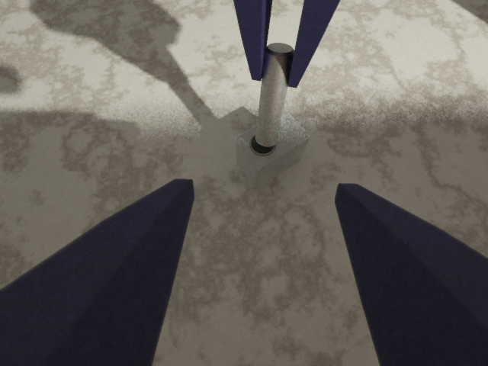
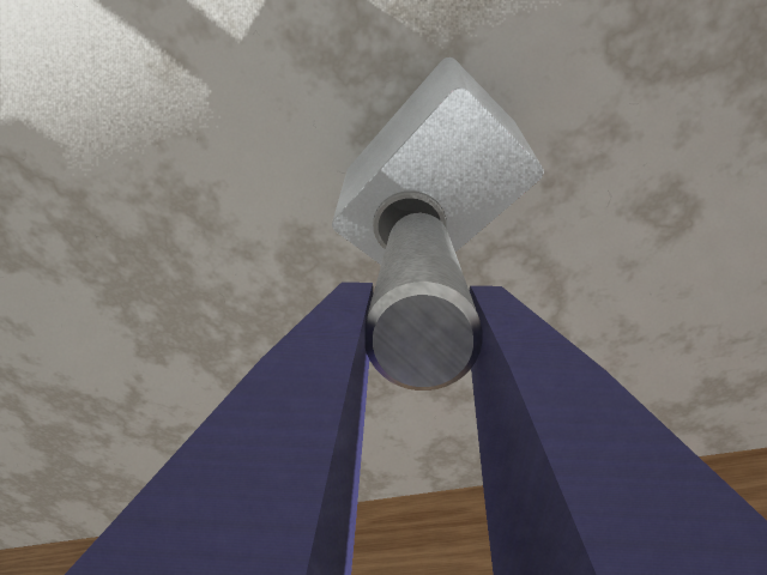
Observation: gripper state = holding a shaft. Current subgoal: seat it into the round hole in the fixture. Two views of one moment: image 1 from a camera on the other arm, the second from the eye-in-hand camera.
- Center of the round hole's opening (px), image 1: (262,143)
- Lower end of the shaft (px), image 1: (266,140)
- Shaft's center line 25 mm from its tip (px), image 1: (270,115)
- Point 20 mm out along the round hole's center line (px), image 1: (264,130)
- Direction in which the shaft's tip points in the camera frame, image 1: [-0.05, 0.66, 0.75]
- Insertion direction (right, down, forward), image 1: [0.01, 0.39, 0.92]
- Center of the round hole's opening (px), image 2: (409,227)
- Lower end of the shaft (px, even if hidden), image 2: (418,242)
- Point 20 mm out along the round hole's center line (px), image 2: (409,261)
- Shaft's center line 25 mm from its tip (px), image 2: (419,262)
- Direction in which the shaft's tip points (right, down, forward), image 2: [0.07, -0.30, 0.95]
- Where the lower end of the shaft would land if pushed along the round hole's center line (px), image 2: (418,230)
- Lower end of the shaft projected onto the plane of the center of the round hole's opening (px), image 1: (265,145)
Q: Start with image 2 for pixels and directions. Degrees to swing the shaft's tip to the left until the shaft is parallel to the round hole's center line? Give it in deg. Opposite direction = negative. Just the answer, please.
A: 0
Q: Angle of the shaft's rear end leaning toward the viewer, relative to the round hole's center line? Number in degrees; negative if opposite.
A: +19
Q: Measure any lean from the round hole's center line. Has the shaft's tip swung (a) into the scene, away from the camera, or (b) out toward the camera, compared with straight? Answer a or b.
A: a
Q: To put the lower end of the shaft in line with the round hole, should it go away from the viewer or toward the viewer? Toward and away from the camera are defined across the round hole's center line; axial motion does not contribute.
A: Toward
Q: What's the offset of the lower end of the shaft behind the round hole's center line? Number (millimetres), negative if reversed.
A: +1
